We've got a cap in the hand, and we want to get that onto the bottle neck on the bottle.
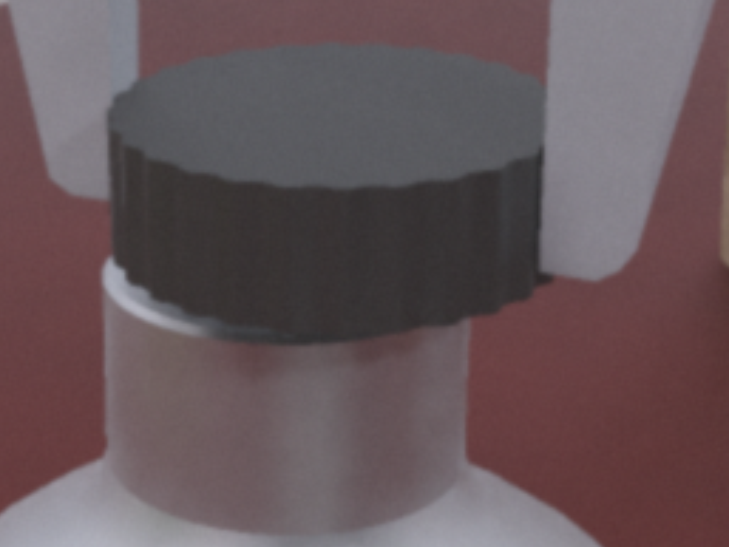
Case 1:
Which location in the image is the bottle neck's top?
[286, 265]
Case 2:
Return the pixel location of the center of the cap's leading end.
[336, 244]
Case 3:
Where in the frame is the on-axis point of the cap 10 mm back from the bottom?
[336, 141]
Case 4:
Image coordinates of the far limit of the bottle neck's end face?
[288, 205]
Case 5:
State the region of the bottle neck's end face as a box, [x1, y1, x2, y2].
[110, 205, 462, 335]
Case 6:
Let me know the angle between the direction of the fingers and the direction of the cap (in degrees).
0.9
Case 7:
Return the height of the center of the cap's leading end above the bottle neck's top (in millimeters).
4.6
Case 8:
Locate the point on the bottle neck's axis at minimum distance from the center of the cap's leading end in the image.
[286, 220]
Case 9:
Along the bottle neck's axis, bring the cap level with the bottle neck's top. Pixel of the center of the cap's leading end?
[335, 290]
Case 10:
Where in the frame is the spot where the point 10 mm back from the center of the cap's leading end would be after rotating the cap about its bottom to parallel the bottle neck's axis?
[337, 140]
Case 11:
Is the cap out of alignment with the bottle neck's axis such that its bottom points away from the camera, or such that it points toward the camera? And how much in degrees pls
0.7 degrees away
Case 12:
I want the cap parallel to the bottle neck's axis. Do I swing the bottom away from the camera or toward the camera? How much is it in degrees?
0.7 degrees toward
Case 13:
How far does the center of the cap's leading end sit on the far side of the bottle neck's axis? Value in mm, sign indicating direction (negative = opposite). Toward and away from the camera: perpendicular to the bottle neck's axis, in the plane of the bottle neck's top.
-6.2
